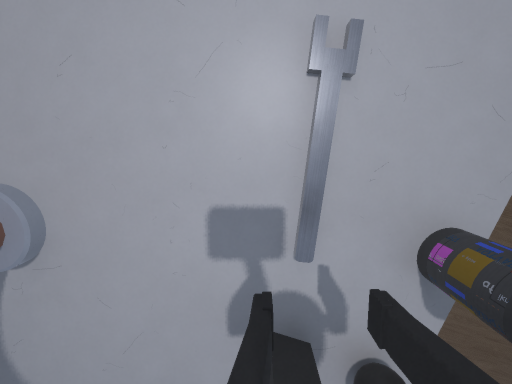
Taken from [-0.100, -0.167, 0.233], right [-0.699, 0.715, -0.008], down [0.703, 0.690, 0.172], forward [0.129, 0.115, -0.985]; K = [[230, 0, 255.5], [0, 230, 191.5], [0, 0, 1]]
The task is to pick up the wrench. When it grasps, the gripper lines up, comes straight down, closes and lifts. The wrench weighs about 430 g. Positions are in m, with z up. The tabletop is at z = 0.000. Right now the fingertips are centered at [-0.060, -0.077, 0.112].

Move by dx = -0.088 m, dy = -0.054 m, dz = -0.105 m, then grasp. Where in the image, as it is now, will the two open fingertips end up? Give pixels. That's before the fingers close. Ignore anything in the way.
[290, 142] and [349, 140]

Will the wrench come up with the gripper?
Yes.

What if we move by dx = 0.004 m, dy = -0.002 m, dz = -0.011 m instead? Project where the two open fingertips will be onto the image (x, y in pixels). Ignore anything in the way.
[264, 301] and [352, 299]

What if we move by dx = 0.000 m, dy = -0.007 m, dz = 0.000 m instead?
[263, 304] and [360, 302]
